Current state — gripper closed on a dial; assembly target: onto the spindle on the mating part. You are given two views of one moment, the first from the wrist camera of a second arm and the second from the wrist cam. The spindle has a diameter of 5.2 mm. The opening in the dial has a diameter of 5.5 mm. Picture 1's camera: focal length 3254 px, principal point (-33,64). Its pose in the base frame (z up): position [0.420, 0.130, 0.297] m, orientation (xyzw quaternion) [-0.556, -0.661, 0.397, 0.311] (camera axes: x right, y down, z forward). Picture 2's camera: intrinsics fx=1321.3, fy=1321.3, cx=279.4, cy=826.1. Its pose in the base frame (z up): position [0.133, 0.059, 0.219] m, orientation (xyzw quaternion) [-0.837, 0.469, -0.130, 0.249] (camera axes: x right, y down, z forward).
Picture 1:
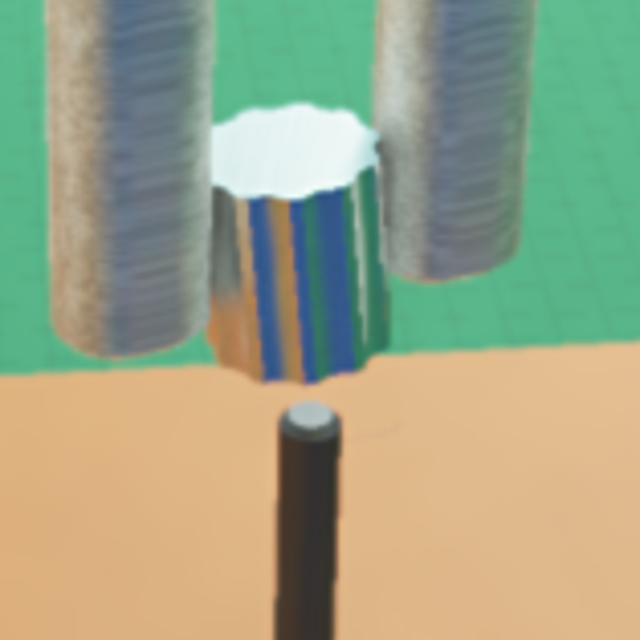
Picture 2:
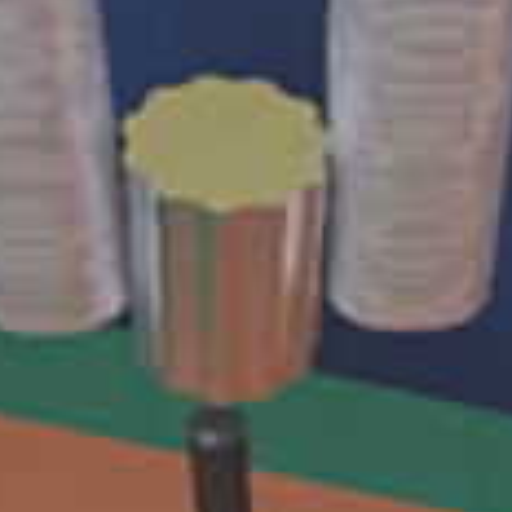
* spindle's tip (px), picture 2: (216,418)
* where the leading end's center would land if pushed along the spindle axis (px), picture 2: (229,417)

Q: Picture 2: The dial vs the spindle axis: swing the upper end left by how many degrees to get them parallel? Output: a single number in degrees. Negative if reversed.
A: 3
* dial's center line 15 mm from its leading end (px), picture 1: (286,171)
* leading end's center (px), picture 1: (300,335)
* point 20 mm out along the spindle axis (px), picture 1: (316,204)
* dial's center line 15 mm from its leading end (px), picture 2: (227,165)
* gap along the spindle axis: 8 mm

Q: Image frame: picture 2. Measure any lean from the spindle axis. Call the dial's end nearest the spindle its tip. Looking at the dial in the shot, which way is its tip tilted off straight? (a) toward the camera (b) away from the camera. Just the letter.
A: b
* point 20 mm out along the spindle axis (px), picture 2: (201,196)
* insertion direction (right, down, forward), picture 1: [0.03, 0.87, 0.49]
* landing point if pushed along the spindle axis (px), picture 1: (298,417)
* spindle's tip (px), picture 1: (310,414)
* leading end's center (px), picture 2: (224,337)

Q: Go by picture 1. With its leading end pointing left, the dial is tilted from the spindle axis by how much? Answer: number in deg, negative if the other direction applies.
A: -5

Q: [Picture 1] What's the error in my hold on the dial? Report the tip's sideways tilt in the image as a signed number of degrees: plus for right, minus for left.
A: 5°
